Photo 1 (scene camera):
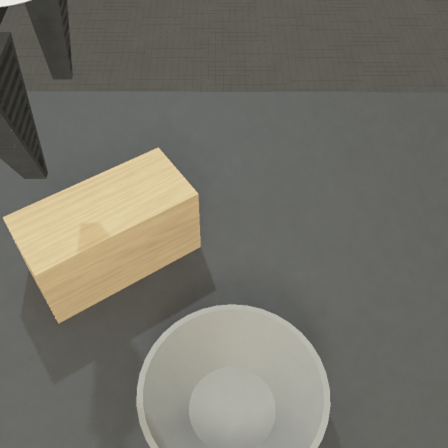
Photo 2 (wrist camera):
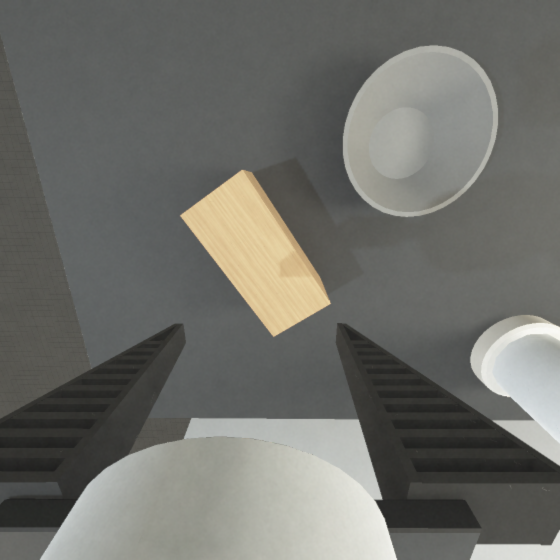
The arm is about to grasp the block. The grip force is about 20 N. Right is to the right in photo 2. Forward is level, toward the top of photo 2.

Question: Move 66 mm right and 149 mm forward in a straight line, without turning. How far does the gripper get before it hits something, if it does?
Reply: All the way
